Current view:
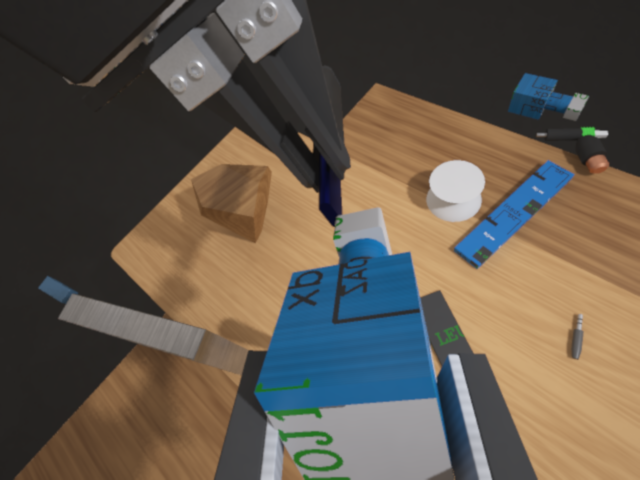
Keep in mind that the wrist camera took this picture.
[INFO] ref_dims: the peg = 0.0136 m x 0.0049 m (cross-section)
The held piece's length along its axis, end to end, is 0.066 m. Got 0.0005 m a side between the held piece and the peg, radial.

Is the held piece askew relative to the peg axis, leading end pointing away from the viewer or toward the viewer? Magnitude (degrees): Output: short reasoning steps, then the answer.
If it were straight, the held piece would be seen about 47° from end-on
It's seen about 31° from end-on
Its back end leans 47 - 31 = 16° toward the viewer, so its leading end points away from the viewer
Answer: away, 16°
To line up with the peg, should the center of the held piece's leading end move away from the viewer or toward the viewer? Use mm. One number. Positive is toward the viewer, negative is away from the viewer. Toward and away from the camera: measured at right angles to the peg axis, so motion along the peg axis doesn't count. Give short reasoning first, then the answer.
Leading end at (366, 242), peg at (331, 215)
Gap along the axis ≈ 19.5 mm
Pushed straight on, it lands at (361, 202)
Its miss has a component of 10.6 px toward the viewer
Scale that way ≈ 2.04 px/mm
Offset = 10.6 / 2.04 = 5.2 mm
Answer: -5.2
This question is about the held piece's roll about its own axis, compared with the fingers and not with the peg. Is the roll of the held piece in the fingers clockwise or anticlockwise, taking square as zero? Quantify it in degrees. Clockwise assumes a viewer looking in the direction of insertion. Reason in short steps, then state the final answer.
Across its leading end, its midline runs from (345, 246) to (388, 238)
Square in the fingers, that would run from (344, 240) to (388, 243)
So it's rolled about 17° anticlockwise
Answer: anticlockwise, 17°
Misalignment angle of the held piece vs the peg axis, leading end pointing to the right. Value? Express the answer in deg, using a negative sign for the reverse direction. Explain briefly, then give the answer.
Leading end at (366, 242)
50 mm back along its center line: (363, 367)
If it were straight, that would be at (384, 402)
The difference has a component of 20.7 px to the left
At about 4.65 px/mm, that's 20.7 / 4.65 = 4.5 mm
Its back end leans asin(4.5 / 50) = 5° that way, so its leading end points to the right
Answer: 5
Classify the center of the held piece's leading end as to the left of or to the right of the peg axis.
right
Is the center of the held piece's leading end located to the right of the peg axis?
yes
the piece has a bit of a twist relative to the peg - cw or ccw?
cw
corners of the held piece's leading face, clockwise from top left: (335, 215), (380, 206), (395, 267), (353, 274)
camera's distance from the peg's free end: 13.5 cm
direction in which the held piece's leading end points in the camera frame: [0.12, -0.51, 0.85]
